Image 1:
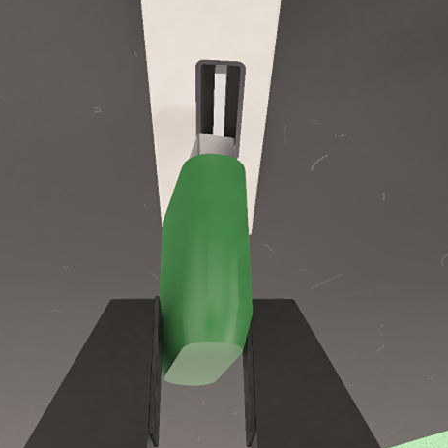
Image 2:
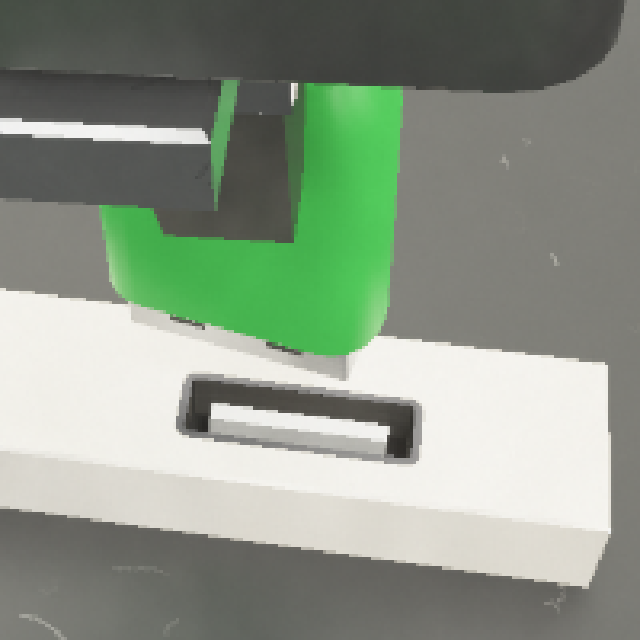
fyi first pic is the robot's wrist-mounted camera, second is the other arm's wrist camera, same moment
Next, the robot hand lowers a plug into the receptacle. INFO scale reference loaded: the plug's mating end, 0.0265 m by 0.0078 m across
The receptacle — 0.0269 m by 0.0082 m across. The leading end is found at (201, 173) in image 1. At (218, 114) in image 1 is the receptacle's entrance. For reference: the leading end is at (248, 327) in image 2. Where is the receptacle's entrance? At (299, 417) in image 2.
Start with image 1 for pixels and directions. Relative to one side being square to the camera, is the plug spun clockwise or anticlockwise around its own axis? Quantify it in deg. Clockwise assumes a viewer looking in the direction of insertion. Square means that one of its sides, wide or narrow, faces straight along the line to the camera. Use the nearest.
14° clockwise

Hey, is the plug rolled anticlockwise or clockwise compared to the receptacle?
clockwise

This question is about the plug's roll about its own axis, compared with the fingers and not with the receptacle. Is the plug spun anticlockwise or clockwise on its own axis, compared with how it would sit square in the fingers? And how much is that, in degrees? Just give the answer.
14° clockwise

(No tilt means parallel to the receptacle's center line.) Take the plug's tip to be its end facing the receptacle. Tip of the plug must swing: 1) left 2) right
2

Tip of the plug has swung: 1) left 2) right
1

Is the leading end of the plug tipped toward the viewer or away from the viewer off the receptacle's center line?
toward

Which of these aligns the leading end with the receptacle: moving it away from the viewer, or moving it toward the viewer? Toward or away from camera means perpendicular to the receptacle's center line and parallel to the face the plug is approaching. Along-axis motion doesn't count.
toward

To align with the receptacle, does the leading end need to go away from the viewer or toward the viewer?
toward
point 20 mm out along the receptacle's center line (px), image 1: (212, 182)
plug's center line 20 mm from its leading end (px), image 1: (201, 252)
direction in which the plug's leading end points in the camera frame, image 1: [0.00, -0.86, 0.52]
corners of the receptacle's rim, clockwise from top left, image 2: (193, 378), (415, 406), (411, 459), (183, 429)
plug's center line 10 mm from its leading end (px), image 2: (245, 269)
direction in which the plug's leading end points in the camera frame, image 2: [0.09, 0.55, 0.83]
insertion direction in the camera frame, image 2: [0.00, 0.61, 0.79]
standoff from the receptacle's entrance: 11 mm
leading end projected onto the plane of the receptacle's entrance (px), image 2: (242, 390)
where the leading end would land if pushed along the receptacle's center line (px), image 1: (205, 137)
